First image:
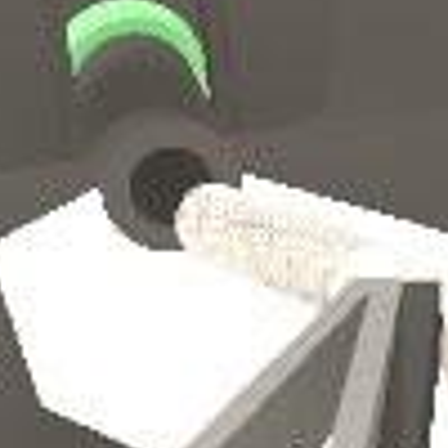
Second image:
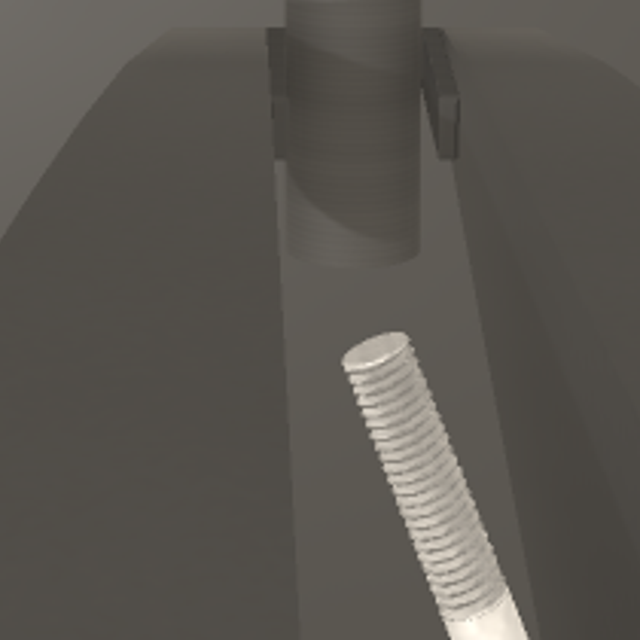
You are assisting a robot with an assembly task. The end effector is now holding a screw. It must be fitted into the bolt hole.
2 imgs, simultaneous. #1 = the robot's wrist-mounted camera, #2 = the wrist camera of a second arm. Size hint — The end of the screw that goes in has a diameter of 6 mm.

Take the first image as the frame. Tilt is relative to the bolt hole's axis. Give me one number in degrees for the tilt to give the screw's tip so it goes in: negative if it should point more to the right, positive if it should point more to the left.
-22°
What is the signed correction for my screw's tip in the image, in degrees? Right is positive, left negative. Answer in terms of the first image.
22°
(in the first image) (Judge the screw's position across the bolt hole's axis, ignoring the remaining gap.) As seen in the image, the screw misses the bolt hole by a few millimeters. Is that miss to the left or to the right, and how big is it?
To the right, 2 mm
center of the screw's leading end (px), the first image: (209, 219)
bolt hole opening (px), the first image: (171, 187)
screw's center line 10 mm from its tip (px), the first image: (277, 247)
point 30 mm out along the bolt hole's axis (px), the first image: (227, 335)
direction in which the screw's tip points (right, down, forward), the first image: [-0.62, -0.26, 0.75]
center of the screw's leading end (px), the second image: (374, 348)
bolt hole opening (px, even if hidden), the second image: (352, 246)
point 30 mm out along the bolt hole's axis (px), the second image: (351, 608)
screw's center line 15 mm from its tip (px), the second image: (442, 520)
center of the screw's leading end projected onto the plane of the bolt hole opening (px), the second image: (374, 246)
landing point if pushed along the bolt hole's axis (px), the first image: (194, 184)
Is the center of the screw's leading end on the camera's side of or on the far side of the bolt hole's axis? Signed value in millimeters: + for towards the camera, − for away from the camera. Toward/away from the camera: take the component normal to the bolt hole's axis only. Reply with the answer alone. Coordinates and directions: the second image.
0
